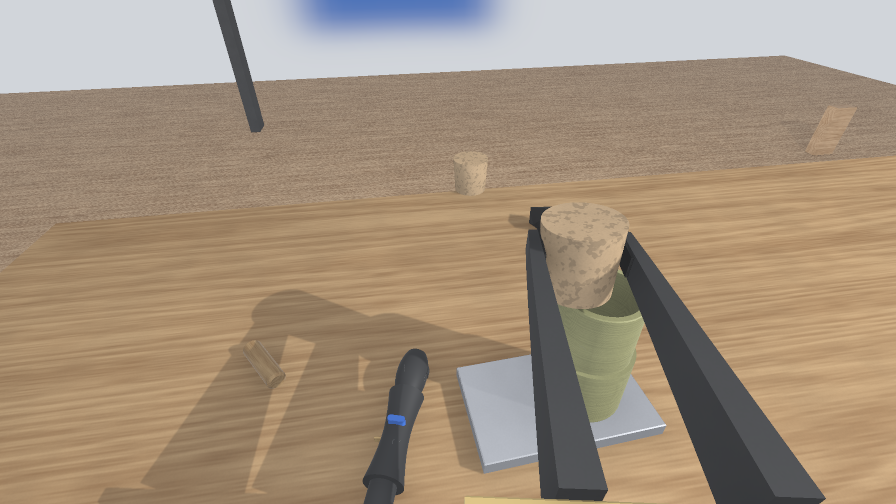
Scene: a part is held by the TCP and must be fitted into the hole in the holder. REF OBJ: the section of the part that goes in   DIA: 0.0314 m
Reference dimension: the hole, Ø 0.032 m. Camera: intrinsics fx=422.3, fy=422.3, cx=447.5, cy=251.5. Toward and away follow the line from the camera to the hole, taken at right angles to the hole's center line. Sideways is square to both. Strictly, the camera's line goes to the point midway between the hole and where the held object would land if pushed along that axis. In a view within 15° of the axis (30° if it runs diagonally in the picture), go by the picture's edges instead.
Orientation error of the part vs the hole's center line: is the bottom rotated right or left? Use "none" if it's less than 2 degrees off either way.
right
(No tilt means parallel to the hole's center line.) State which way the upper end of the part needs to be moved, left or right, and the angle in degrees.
Right, 4 degrees
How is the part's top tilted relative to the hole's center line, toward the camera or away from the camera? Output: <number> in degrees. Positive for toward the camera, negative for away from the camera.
-3
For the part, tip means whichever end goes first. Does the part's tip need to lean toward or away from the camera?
It needs to lean away from the camera.
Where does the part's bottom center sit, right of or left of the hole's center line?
left
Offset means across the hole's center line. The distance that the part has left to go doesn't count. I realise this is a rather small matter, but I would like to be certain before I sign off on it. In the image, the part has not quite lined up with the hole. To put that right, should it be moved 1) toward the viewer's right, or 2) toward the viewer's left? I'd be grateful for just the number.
1
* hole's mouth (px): [604, 291]
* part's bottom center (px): [575, 287]
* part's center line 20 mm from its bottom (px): [580, 247]
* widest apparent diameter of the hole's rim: 79 px
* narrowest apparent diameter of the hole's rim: 46 px
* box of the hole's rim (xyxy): [567, 268, 644, 317]
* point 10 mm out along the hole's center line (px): [609, 273]
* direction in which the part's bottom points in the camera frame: [0.05, 0.85, 0.52]
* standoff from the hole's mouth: 1.9 mm
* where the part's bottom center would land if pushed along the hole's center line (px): [574, 290]
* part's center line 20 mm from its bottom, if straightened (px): [583, 249]
